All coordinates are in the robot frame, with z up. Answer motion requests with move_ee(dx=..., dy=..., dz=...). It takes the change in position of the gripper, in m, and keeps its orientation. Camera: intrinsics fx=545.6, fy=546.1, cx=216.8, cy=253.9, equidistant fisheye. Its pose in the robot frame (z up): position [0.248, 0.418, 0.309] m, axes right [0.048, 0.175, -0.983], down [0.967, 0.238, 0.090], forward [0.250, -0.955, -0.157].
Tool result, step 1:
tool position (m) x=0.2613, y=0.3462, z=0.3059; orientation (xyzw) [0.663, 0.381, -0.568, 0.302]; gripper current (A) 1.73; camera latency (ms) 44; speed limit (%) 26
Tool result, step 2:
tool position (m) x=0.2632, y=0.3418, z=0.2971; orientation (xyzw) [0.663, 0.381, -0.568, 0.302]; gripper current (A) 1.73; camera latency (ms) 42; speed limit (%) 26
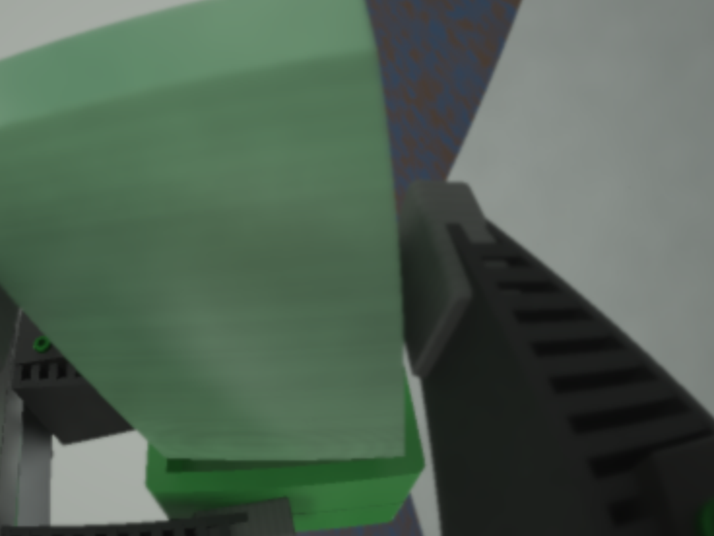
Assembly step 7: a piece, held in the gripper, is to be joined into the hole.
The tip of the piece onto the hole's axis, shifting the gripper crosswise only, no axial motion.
move_ee(dx=-0.0019, dy=-0.0029, dz=-0.0007)
